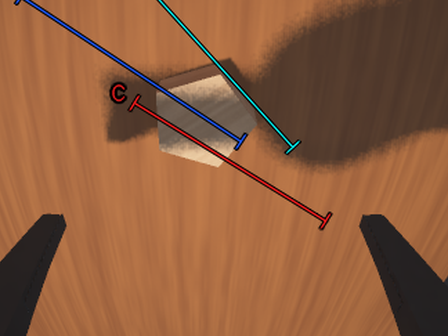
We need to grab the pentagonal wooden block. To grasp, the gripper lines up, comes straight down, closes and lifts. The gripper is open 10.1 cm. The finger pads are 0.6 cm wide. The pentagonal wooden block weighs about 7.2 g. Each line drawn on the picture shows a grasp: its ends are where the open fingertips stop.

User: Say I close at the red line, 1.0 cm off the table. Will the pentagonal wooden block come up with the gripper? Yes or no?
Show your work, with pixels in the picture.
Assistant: Open fingertips: (134, 103) and (325, 221)
Way in: clear.
The fingers overlap it by 0.3 cm from their tips.
They only catch its edge, so the first finger pushes it aside.
Answer: No
